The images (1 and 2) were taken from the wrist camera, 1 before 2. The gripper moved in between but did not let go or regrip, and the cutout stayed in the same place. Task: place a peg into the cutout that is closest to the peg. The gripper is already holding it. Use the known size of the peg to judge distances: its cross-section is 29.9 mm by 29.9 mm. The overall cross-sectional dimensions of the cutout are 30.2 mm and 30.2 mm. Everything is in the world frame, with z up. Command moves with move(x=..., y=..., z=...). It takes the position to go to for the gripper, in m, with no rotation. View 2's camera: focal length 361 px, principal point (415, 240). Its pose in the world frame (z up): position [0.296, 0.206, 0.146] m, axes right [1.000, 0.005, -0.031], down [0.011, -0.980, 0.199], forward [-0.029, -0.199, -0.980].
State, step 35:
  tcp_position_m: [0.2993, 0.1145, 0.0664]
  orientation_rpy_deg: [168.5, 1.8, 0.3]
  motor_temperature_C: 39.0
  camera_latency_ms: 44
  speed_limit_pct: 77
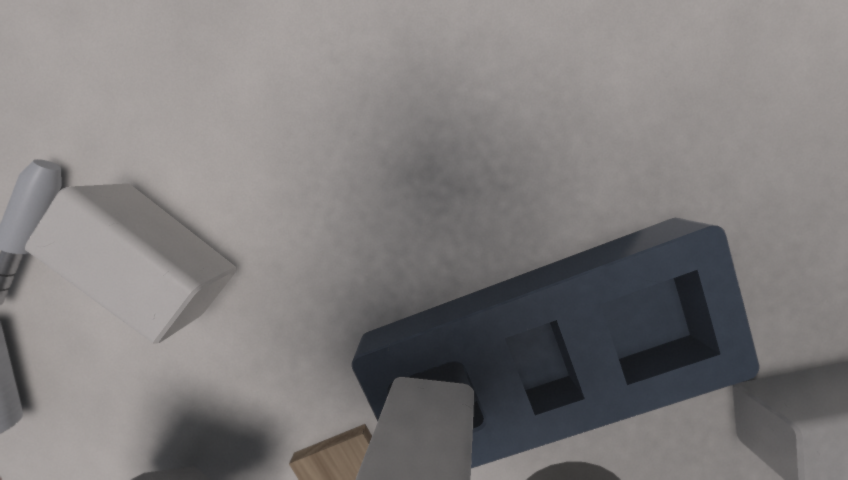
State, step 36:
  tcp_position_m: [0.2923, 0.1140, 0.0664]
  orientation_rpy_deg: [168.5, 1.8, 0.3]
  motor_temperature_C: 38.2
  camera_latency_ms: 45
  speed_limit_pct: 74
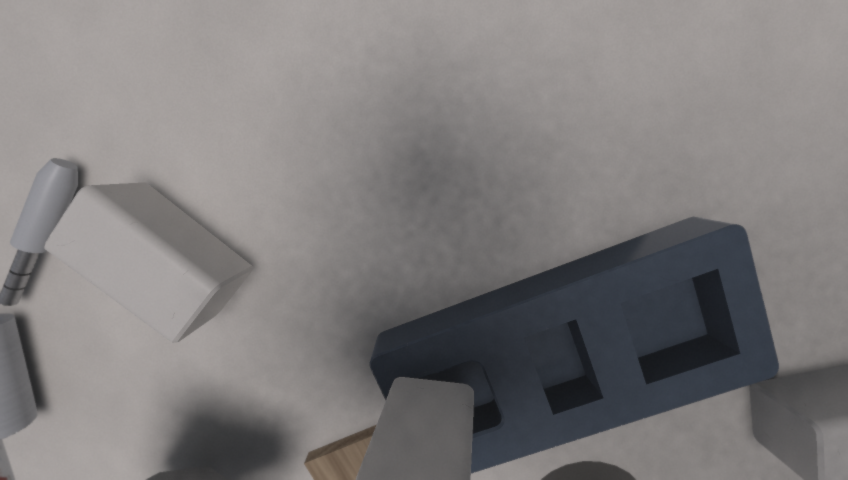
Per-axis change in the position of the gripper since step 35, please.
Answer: [-0.0070, -0.0005, 0.0000]
